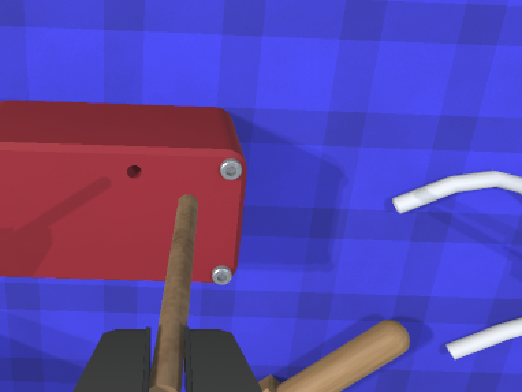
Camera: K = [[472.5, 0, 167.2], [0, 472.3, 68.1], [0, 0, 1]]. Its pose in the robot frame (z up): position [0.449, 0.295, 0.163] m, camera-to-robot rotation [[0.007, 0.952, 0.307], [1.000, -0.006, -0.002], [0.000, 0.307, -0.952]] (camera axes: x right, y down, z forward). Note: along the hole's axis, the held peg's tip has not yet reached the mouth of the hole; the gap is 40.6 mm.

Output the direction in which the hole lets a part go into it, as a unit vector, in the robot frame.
[0.00, 0.00, -1.00]
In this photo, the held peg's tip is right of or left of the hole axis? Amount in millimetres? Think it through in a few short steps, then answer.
Tip at (188, 203), hole at (134, 171)
Gap along the axis ≈ 40.6 mm
Pushed straight in, it lands at (182, 123)
Its miss has a component of 46.3 px right
Scale that way ≈ 3.32 px/mm
Offset = 46.3 / 3.32 = 13.9 mm
Answer: Right, 13.9 mm
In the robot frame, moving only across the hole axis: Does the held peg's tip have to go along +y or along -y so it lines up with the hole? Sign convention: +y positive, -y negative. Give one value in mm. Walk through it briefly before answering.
Move right ≈ -13.9 mm, along [0.05, 1.00, 0.00]
Move farther from the camera ≈ 16.7 mm, along [1.00, -0.05, 0.00]
y: -13.9 × 1.0 + 16.7 × -0.05 = -14.7 mm
Answer: -14.7
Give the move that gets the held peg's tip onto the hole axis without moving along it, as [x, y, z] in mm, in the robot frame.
[16.0, -14.8, 0.0]
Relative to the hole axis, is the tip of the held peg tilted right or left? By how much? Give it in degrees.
Right, 7 degrees
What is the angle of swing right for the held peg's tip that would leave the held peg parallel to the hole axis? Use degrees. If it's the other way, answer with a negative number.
-7
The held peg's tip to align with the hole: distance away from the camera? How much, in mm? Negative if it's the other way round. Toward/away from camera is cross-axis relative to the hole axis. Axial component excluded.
16.7
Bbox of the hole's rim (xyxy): [126, 165, 141, 178]
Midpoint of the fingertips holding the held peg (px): (167, 341)
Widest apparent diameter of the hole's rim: 15 px
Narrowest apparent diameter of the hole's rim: 13 px
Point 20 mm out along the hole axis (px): (129, 210)
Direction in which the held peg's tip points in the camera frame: [0.11, -0.31, 0.95]
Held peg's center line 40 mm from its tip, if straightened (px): (200, 376)
